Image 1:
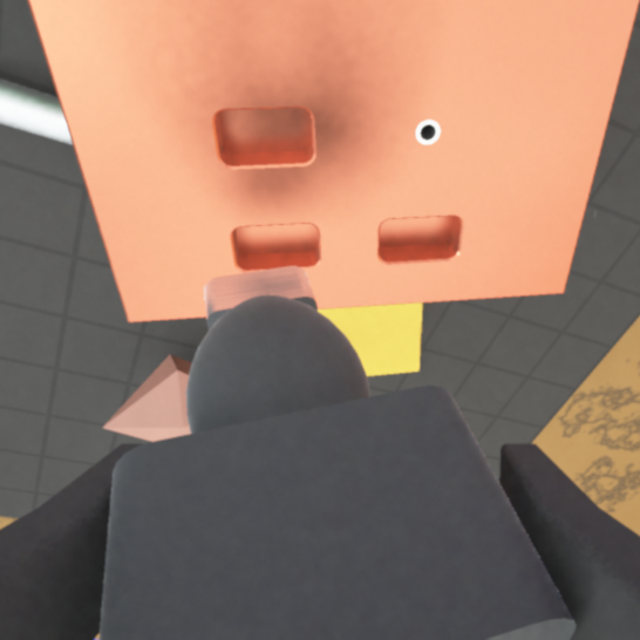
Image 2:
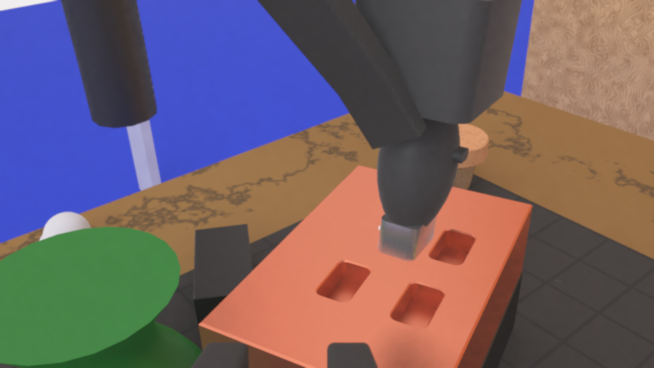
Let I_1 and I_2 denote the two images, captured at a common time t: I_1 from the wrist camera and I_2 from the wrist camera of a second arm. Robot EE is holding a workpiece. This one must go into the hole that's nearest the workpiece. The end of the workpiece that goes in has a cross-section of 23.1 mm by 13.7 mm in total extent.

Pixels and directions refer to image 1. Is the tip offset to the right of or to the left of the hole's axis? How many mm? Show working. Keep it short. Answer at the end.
Tip at (257, 294), hole at (276, 248)
Gap along the axis ≈ 28.3 mm
Pushed straight in, it lands at (261, 234)
Its miss has a component of 15.6 px to the left
Scale that way ≈ 3.7 px/mm
Offset = 15.6 / 3.7 = 4.2 mm
Answer: 4.2 mm left

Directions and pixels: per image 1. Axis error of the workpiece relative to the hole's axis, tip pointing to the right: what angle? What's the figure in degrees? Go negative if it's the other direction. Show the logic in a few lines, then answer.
Tip at (257, 294)
50 mm back along its center line: (297, 474)
If it were straight, that would be at (245, 475)
The difference has a component of 51.5 px to the right
At about 6.29 px/mm, that's 51.5 / 6.29 = 8.2 mm
Its back end leans asin(8.2 / 50) = 9° that way, so its tip points to the left
Answer: -9

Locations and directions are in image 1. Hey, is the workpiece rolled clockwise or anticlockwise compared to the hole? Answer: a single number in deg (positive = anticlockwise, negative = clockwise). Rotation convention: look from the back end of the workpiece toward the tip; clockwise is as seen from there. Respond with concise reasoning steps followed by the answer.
Across its tip, its midline runs from (209, 302) to (304, 287)
Matched to the hole, that would run from (209, 302) to (304, 287)
So it's rolled about 0°
Answer: 0

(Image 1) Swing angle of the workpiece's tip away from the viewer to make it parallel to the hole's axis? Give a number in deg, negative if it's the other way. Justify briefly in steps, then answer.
If it were straight, the workpiece would be seen about 35° from end-on
It's seen about 37° from end-on
Its back end leans 37 - 35 = 2° away from the viewer, so its tip points toward the viewer
Answer: 2

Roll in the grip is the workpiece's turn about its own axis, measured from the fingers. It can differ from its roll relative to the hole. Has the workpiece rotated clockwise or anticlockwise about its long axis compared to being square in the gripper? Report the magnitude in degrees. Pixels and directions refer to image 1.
1° clockwise

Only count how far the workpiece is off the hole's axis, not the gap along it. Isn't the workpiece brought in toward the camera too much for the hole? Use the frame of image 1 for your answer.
Yes

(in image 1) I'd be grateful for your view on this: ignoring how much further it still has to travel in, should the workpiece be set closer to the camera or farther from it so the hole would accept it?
farther
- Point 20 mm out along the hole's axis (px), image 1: (276, 289)
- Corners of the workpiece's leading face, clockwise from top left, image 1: (204, 278), (303, 264), (306, 308), (213, 324)
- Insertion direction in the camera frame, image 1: [-0.11, -0.58, 0.80]
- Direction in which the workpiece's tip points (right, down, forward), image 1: [-0.27, -0.60, 0.75]
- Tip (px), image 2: (405, 244)
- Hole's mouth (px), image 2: (418, 303)
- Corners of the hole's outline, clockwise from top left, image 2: (412, 280), (446, 290), (424, 329), (388, 317)
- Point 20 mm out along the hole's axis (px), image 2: (420, 261)
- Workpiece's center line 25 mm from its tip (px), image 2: (415, 178)
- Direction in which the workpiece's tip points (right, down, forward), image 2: [-0.08, 0.91, 0.40]
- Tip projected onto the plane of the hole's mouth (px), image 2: (403, 306)

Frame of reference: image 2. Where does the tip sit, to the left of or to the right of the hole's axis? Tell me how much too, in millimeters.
5.5 mm left
